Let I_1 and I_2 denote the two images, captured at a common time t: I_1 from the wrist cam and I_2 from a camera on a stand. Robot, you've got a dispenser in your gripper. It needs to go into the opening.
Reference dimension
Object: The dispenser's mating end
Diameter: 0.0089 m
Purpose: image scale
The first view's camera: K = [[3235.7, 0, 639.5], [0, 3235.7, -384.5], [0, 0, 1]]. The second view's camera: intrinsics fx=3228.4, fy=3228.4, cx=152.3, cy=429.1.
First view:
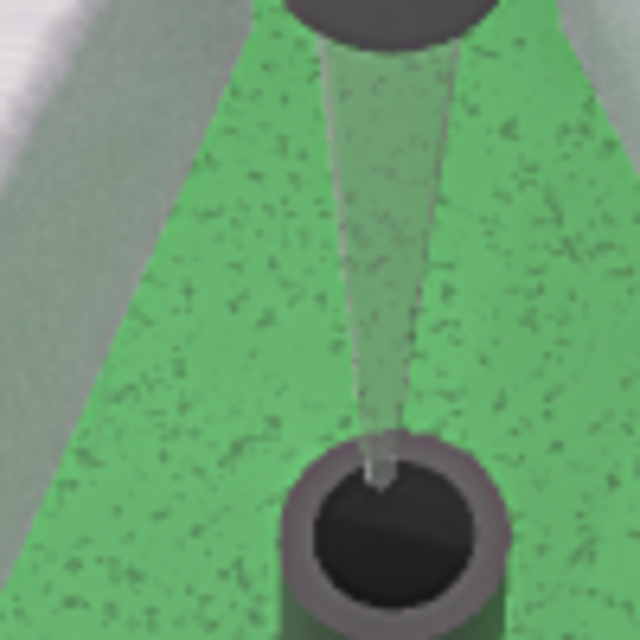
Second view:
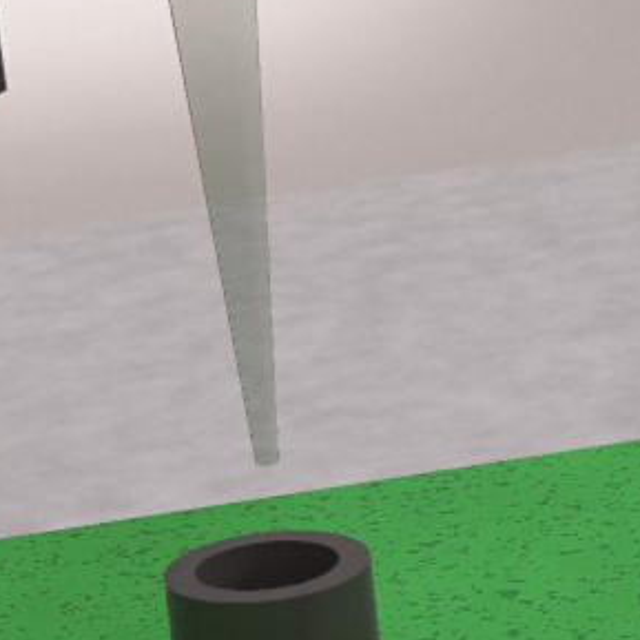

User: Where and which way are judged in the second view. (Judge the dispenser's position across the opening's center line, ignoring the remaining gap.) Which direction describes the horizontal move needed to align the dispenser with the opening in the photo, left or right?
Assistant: Left
